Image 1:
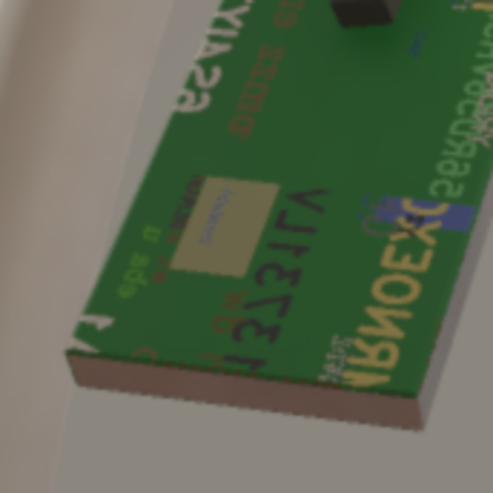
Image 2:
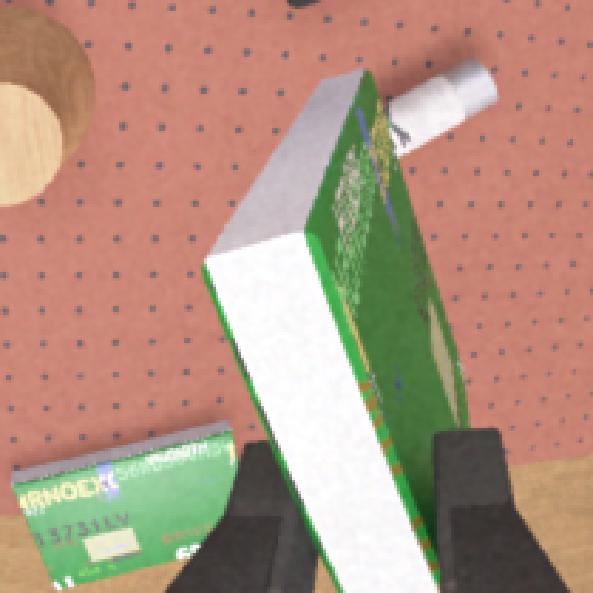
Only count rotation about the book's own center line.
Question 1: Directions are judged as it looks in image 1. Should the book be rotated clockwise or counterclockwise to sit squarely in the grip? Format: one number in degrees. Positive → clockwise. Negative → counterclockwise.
-13

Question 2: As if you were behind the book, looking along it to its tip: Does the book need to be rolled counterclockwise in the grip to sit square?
no
